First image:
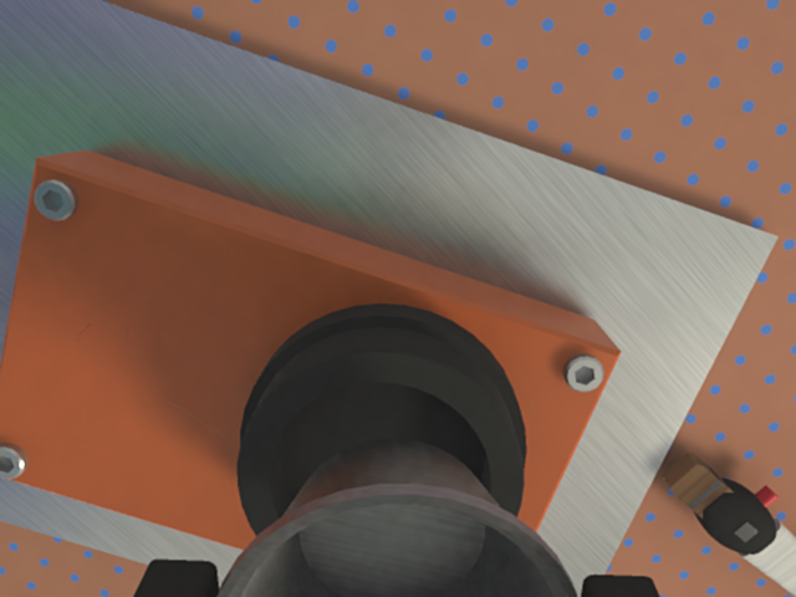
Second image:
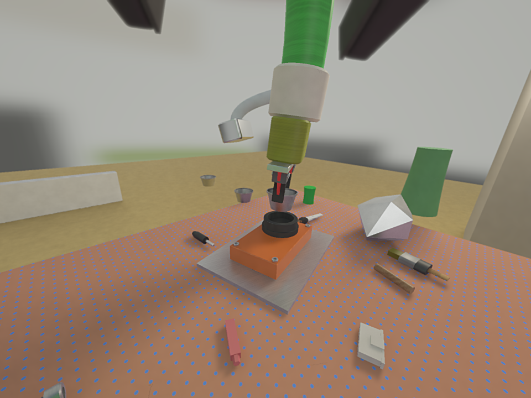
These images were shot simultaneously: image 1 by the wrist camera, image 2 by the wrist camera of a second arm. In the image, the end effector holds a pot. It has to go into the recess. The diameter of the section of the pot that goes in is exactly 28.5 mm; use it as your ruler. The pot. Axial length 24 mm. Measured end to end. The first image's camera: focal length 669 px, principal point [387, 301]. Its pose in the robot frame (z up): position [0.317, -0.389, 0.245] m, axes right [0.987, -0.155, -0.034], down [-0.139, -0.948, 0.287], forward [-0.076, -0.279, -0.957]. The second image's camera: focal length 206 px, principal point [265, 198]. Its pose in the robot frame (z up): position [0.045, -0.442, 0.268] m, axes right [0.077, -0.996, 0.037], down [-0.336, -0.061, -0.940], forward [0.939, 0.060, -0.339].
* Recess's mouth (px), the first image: [379, 484]
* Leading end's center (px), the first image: [392, 527]
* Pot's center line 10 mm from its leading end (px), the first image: [394, 575]
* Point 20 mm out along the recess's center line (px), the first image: [372, 567]
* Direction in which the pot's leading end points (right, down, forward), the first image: [-0.02, -0.29, 0.96]
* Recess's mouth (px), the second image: [280, 217]
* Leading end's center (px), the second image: [280, 207]
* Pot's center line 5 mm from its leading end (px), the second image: [281, 204]
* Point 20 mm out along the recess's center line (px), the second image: [281, 203]
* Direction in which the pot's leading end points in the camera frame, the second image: [-0.05, 0.95, 0.29]
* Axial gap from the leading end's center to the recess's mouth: 13 mm
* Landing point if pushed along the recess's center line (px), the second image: [280, 216]
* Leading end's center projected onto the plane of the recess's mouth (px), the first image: [394, 479]

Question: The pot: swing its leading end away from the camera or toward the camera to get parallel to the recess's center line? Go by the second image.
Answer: Away

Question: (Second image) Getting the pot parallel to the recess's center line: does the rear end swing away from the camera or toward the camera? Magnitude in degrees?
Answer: Toward, 3°

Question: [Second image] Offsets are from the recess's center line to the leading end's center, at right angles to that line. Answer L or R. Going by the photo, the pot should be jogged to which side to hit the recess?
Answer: R

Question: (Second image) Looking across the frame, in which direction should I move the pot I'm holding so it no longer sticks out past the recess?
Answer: To the right.

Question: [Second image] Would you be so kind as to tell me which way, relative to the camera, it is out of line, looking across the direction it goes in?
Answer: Away from the camera

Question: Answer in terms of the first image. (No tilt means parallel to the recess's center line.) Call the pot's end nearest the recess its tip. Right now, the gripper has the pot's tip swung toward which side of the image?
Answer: Left

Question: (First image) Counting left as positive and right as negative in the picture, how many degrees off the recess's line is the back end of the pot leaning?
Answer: -3°
